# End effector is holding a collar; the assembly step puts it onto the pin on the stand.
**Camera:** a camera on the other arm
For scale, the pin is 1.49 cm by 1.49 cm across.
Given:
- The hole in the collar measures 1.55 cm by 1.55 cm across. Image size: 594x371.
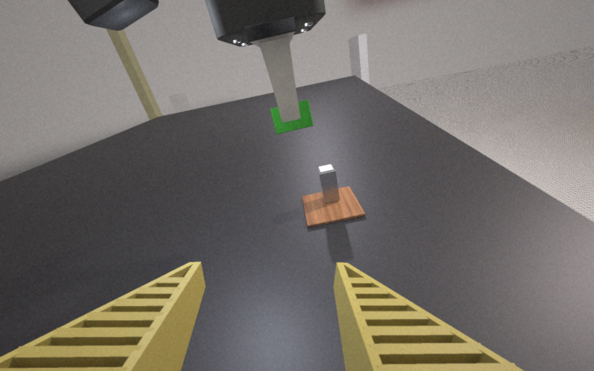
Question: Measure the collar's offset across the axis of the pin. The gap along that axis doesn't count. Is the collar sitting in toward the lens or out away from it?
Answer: in
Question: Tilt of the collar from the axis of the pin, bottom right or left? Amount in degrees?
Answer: right, 1°
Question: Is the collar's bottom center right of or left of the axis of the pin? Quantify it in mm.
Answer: left, 19.6 mm
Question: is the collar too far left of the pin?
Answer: yes
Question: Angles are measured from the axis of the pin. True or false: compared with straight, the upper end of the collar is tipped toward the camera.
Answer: False
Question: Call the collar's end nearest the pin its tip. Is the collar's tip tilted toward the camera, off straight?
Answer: Yes.
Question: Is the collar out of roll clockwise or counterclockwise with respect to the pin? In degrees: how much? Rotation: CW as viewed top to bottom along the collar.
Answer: clockwise, 1°
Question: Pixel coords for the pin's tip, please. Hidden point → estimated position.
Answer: (325, 168)
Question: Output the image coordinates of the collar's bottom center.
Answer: (295, 129)
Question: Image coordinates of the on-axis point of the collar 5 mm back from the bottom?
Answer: (293, 123)
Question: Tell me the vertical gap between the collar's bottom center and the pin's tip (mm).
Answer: 46.0 mm
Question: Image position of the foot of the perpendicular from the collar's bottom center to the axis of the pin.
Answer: (317, 118)
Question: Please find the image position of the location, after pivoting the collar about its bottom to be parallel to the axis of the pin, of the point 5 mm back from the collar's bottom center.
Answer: (293, 123)
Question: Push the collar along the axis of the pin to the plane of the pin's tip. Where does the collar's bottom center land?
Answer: (305, 181)
